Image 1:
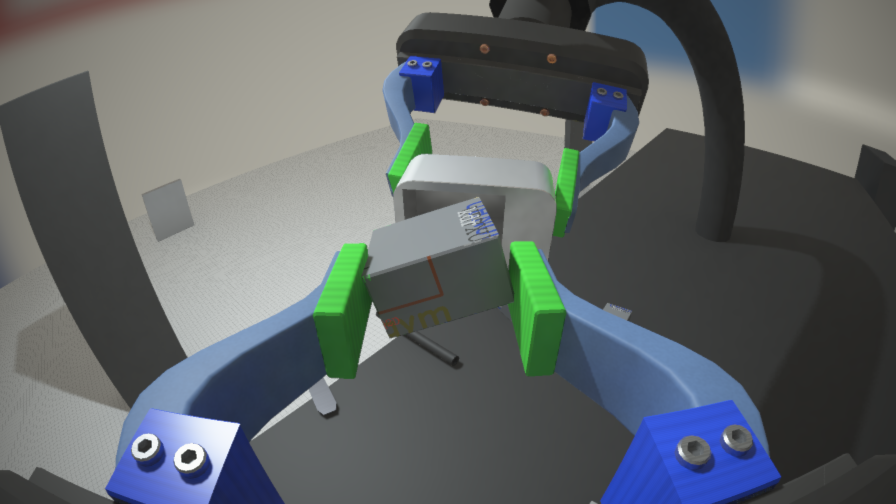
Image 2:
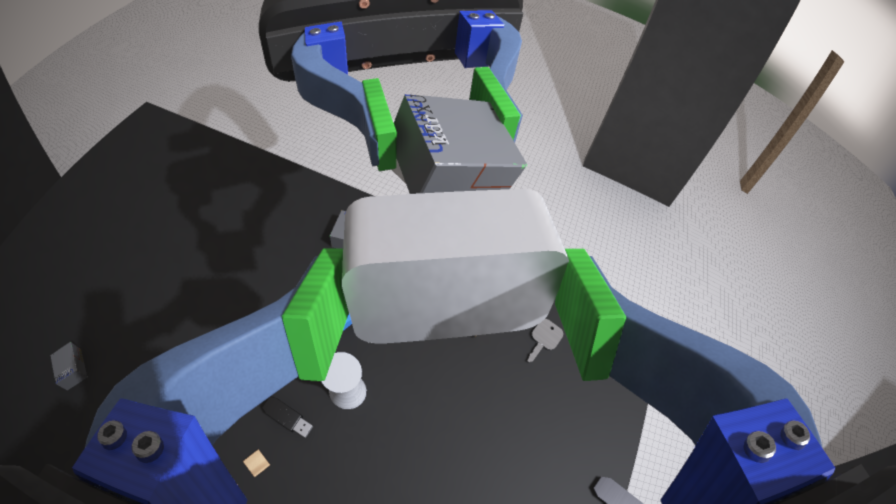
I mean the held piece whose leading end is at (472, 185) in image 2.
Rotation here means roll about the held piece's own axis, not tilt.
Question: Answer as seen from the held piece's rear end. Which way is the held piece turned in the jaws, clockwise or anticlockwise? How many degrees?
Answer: 17° anticlockwise

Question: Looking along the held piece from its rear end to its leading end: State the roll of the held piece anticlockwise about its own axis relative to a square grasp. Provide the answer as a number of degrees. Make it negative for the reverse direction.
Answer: 17

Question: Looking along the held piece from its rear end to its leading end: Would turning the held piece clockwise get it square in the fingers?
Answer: Yes

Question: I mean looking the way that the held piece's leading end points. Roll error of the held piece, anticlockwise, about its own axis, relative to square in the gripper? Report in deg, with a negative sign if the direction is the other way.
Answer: 17

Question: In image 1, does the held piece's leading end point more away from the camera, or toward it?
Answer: Away
